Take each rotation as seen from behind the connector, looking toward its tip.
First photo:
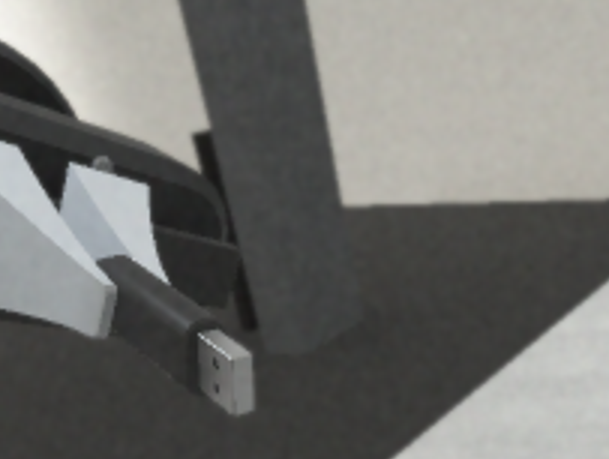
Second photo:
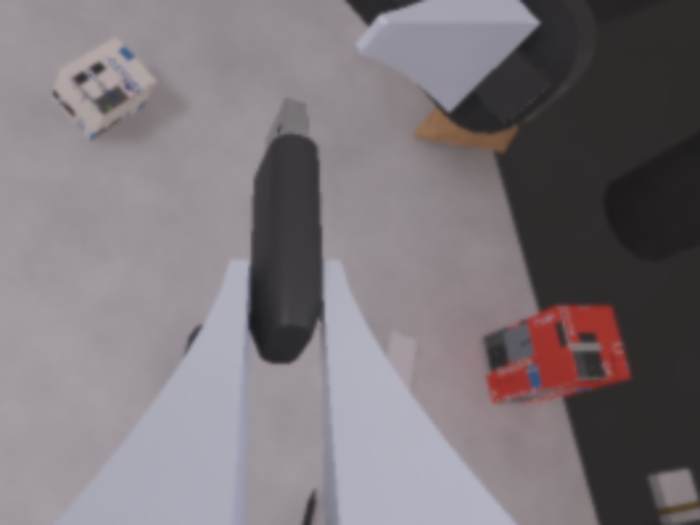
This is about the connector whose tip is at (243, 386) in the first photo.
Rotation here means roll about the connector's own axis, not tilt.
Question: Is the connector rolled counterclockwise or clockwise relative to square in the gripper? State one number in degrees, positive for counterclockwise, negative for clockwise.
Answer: -20
